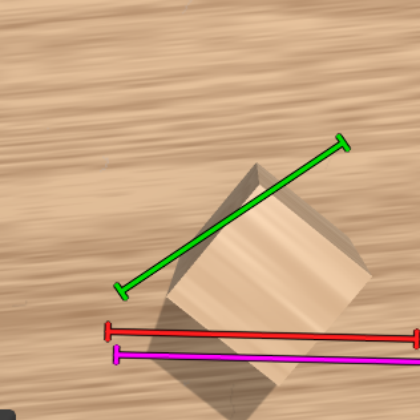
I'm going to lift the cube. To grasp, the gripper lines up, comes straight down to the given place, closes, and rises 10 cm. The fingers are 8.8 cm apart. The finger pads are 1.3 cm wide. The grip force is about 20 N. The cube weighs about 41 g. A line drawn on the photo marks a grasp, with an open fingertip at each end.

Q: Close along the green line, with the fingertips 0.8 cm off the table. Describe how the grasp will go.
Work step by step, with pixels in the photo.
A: Open fingertips: (121, 291) and (343, 142)
Way in: clear.
The fingers overlap it by 3.3 cm from their tips.
Width at the pads: 4.3 cm
Once gripped, the pads press on it about 10° from head-on.
Weight: about 41 g
Center of mass: (266, 263), 1.7 cm horizontally from the middle of where it's gripped
The pads can hold that.
Answer: It's held firmly, and lifts cleanly.
